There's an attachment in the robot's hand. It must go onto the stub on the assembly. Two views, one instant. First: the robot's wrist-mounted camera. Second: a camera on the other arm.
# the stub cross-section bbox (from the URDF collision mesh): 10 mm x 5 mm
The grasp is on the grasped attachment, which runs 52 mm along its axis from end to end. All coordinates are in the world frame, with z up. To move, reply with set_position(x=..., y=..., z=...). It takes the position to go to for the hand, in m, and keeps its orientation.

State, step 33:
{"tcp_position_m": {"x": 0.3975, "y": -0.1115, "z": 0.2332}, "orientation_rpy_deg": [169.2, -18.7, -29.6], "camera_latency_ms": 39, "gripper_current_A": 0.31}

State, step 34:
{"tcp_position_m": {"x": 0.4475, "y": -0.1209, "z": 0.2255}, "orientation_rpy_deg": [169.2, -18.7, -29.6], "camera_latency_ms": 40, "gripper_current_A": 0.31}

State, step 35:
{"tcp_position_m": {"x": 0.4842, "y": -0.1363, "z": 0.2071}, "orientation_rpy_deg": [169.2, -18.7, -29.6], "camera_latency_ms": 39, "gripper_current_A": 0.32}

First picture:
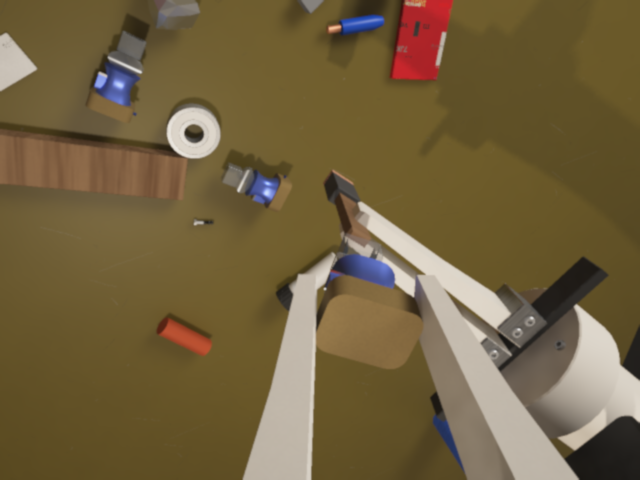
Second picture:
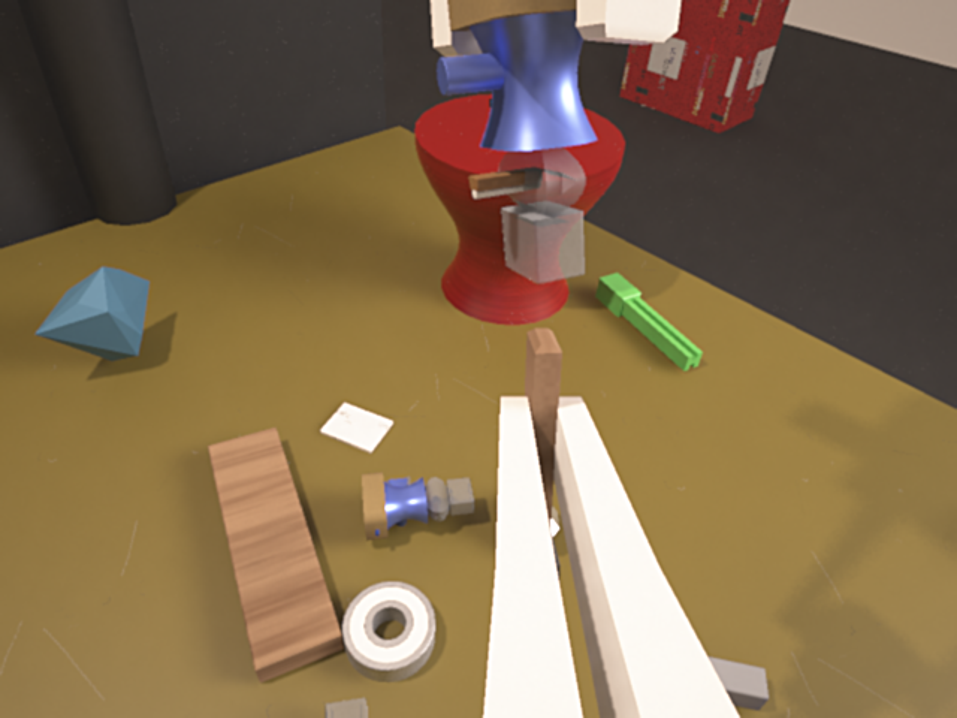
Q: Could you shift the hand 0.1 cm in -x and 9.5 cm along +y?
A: set_position(x=0.4832, y=-0.0413, z=0.2071)

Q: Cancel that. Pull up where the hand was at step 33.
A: {"x": 0.3975, "y": -0.1115, "z": 0.2332}

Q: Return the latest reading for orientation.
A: [169.2, -18.7, -29.6]
